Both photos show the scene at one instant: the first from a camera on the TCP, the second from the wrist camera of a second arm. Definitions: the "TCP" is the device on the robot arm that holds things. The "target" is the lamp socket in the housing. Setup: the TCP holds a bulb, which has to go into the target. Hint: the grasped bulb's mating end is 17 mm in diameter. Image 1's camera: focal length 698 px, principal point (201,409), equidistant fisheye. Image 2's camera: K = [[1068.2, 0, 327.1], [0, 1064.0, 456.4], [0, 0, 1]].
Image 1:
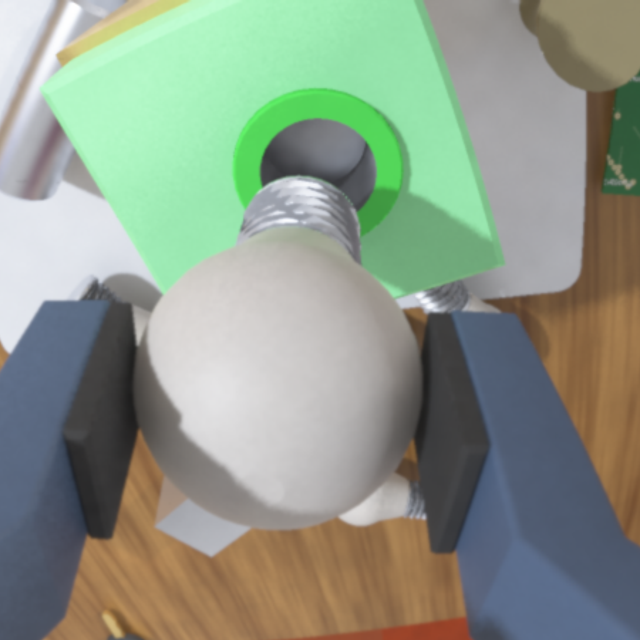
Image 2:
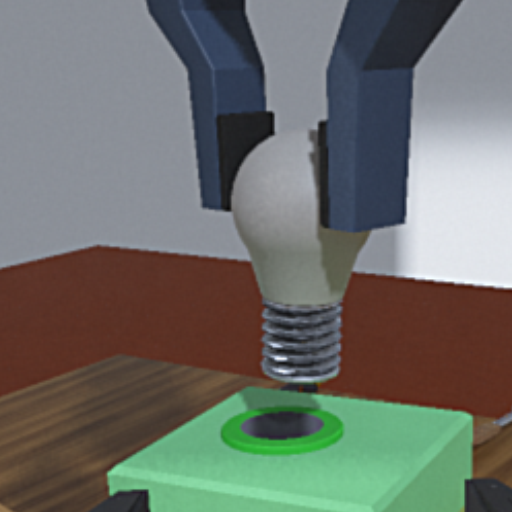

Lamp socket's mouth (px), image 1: (318,173)
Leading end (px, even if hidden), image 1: (301,227)
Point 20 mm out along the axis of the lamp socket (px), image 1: (324,230)
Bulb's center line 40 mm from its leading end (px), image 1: (273,414)
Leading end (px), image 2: (300,370)
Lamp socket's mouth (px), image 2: (282,425)
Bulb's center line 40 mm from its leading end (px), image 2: (304,181)
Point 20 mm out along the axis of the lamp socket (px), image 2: (278,336)
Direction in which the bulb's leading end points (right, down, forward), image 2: [-0.03, 0.91, 0.42]
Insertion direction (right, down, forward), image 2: [0.02, 0.93, 0.37]
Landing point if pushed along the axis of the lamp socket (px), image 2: (302,424)
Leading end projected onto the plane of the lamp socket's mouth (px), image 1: (300,193)

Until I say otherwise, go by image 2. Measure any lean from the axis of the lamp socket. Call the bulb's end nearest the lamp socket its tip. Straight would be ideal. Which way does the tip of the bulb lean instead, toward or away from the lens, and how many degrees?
Away from the lens, 4°

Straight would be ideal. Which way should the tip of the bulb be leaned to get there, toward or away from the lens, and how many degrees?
Toward the lens, 4°

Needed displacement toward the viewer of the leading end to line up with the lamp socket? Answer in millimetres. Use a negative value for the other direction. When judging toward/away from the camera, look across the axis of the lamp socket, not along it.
0.1

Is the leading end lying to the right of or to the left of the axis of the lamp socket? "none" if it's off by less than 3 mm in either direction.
Right

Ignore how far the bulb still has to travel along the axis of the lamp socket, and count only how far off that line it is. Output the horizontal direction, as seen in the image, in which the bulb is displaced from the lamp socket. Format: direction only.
right

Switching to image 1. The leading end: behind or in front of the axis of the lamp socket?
Behind

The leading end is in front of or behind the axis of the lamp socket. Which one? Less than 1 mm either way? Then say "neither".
Behind
